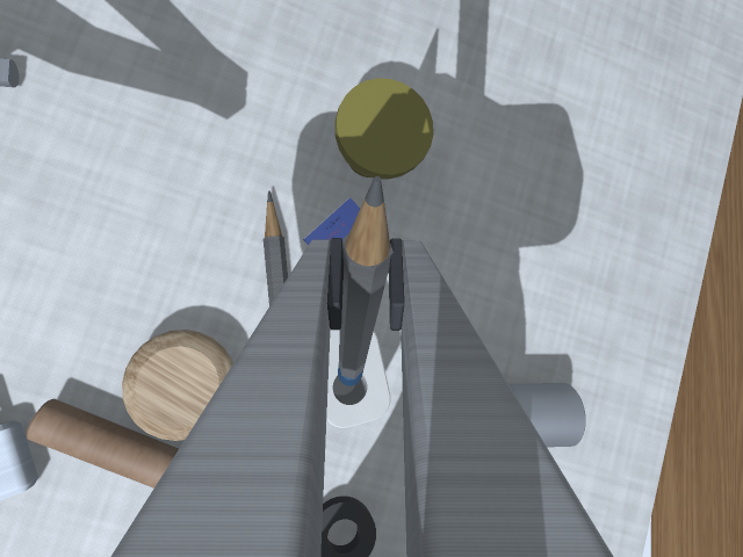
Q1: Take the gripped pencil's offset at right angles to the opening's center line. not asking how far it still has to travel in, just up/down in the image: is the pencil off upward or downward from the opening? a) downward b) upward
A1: b

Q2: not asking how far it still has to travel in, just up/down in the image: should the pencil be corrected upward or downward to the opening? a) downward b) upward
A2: a

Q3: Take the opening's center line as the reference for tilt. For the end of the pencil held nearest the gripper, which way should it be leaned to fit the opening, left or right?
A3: right

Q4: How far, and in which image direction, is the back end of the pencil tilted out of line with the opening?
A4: 7° to the left

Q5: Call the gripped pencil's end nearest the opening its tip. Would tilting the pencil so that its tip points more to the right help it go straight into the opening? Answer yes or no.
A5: no

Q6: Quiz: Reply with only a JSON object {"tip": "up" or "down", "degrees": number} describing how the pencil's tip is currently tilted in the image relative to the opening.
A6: {"tip": "down", "degrees": 17}

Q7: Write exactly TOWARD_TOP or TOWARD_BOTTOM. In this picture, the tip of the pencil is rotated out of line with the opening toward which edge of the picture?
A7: TOWARD_BOTTOM
